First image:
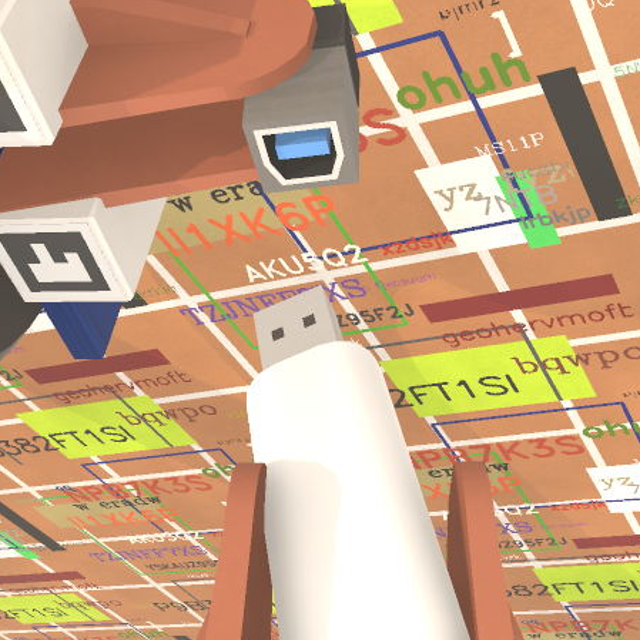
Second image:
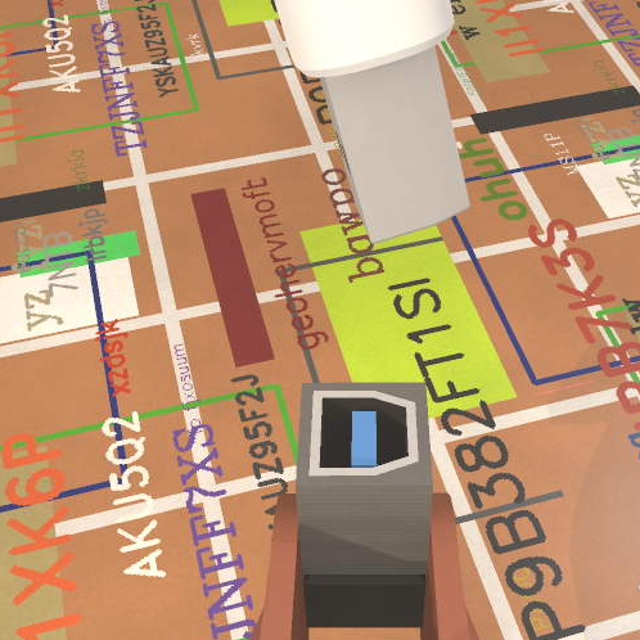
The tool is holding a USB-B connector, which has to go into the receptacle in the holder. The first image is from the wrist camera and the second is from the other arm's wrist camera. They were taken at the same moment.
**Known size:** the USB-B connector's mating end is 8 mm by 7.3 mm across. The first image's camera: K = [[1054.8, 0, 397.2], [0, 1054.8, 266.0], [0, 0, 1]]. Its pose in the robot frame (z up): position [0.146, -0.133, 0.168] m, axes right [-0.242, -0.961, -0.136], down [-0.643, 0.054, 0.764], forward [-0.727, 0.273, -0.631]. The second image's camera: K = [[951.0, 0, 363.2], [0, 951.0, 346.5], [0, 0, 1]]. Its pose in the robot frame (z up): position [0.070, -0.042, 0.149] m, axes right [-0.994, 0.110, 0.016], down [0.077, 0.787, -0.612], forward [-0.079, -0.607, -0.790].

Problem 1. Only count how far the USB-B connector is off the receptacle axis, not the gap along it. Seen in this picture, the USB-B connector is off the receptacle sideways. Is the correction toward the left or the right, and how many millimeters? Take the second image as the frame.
Toward the left, 3.5 mm

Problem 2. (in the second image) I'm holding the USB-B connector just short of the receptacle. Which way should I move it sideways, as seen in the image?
Left.
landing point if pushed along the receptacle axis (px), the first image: (307,175)
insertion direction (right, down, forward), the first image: [-0.02, -0.74, 0.67]
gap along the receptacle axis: 23.5 mm
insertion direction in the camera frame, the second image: [0.00, 0.73, 0.68]
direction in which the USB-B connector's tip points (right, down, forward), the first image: [-0.21, -0.51, 0.83]
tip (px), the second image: (412,211)
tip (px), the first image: (299,322)
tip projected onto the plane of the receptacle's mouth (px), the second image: (404,432)

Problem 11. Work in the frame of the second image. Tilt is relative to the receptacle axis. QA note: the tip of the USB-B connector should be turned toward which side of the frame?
Left

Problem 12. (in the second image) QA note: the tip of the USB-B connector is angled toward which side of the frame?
Right
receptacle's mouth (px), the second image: (364,431)
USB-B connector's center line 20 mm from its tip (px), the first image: (327,440)
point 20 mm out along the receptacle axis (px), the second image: (363,250)
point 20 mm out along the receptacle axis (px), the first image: (295,277)

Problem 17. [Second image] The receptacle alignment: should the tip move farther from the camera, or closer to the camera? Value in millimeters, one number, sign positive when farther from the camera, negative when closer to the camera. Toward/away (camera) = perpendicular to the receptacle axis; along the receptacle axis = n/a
0.0

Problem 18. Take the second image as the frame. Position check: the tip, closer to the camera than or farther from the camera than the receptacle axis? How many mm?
0.0 mm
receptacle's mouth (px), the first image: (302,154)

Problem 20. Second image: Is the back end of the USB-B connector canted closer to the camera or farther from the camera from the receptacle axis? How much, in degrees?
13° farther

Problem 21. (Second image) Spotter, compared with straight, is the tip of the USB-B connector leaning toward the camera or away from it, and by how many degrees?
Toward the camera, 13°
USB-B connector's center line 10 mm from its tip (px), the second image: (378,74)
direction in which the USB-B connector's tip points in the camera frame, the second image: [0.25, 0.84, 0.48]

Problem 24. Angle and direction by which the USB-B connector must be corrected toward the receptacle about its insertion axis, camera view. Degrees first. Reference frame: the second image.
10° clockwise

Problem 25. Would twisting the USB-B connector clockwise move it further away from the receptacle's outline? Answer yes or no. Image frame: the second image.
No
